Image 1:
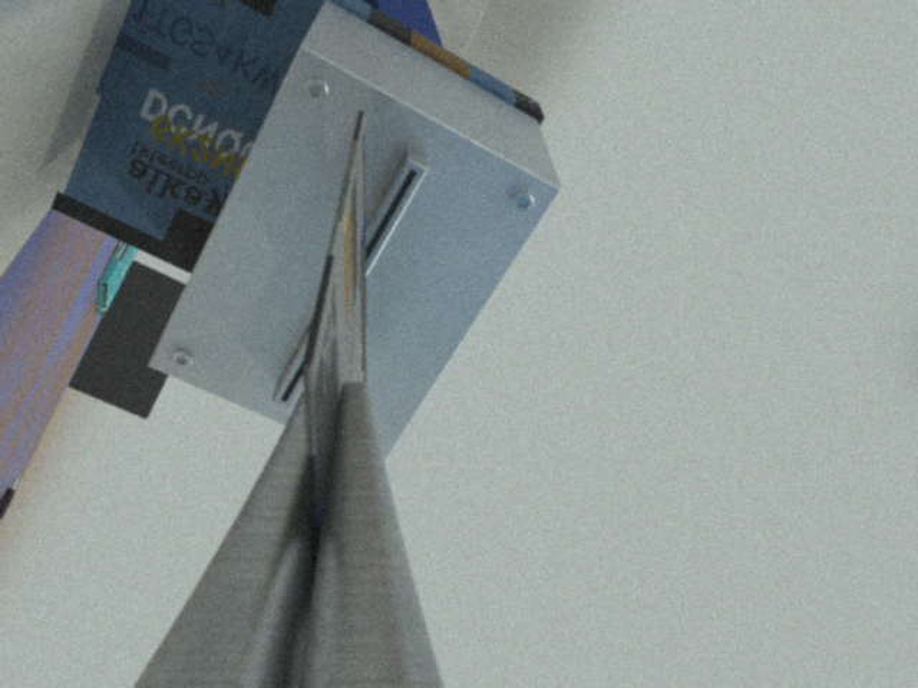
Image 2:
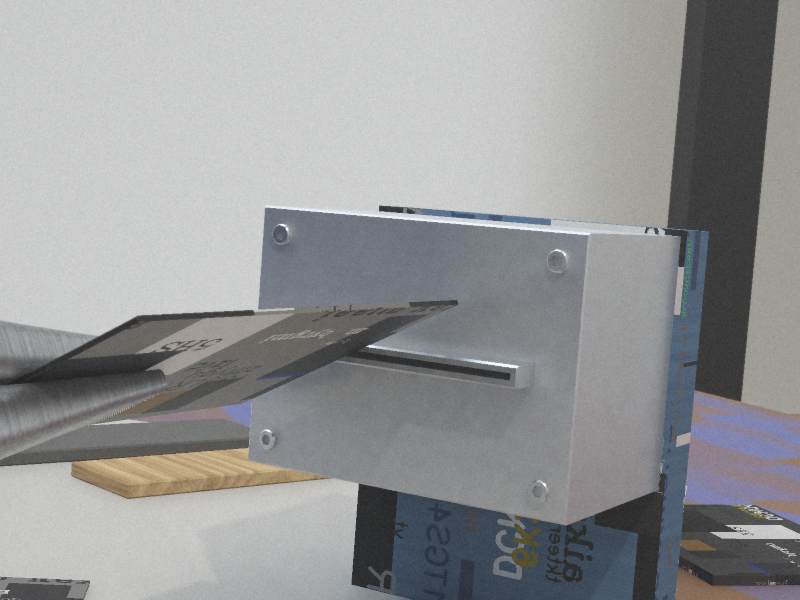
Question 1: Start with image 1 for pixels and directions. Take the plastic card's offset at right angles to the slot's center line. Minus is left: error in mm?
2.4 mm

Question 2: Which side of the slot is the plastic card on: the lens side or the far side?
the lens side

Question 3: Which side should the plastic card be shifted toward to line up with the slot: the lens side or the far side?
the far side

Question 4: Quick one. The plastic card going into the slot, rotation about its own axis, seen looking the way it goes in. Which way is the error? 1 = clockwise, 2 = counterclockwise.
2

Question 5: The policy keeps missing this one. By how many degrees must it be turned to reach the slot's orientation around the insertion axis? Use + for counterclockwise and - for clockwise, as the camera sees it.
-28°

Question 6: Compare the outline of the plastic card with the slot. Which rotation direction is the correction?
Clockwise
